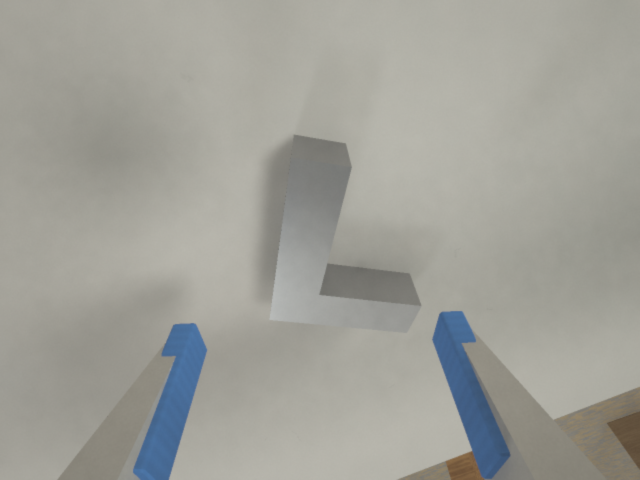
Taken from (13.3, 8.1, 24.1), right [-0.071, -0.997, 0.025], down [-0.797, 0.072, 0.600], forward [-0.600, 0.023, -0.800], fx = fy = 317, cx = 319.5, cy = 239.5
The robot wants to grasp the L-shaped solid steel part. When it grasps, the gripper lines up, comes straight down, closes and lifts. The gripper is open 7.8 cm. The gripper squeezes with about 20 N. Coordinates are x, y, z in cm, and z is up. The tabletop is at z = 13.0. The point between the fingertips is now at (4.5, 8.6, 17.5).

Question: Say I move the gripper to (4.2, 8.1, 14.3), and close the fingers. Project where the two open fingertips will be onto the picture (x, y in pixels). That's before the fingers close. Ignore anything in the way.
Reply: (236, 276) and (422, 268)

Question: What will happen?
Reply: It's held firmly, and lifts cleanly.
